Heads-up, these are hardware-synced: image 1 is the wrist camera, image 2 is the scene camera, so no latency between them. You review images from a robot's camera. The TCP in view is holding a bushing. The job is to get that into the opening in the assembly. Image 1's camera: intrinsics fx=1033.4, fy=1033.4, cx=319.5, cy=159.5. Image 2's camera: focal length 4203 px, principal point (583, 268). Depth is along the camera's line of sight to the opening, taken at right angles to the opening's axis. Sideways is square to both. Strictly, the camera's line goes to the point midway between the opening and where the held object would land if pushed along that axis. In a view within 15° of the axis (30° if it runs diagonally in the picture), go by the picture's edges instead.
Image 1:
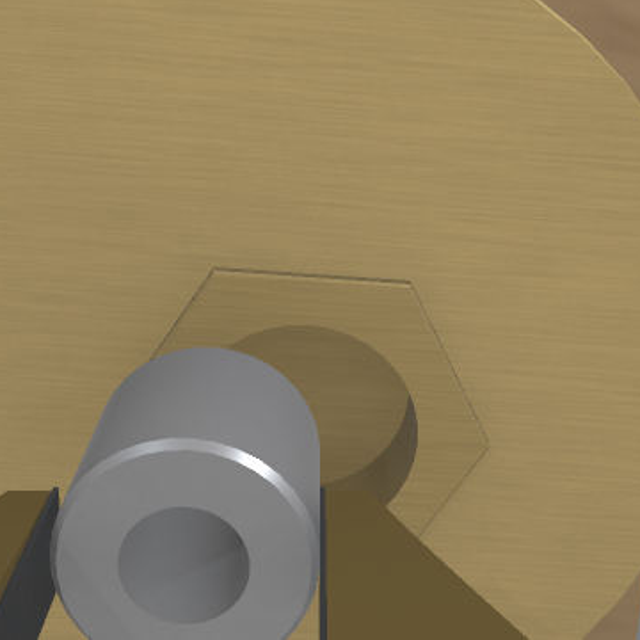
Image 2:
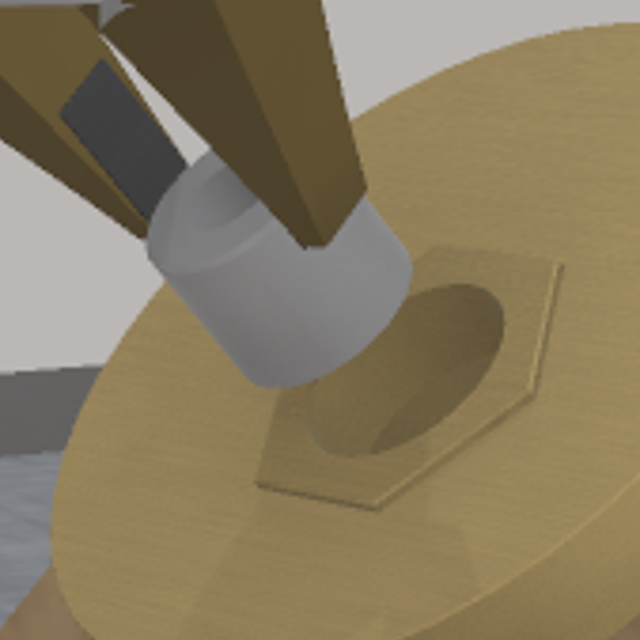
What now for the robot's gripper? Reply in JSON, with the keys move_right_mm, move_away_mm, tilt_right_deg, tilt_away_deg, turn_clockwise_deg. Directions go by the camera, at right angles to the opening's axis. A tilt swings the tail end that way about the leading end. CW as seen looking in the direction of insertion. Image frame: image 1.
{"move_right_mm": 11.8, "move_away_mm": 0.8, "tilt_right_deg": 0, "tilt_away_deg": 0, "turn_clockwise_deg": 0}
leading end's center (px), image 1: (208, 451)
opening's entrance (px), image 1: (300, 435)
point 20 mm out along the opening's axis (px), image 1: (297, 518)
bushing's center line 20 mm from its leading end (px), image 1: (188, 543)
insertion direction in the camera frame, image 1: [0.00, -0.23, 0.97]
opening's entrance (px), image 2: (405, 369)
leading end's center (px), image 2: (324, 312)
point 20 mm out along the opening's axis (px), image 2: (327, 271)
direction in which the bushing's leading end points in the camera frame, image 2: [0.50, 0.68, 0.54]
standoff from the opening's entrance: 8.6 mm
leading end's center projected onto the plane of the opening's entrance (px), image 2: (357, 353)
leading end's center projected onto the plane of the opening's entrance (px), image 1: (214, 419)
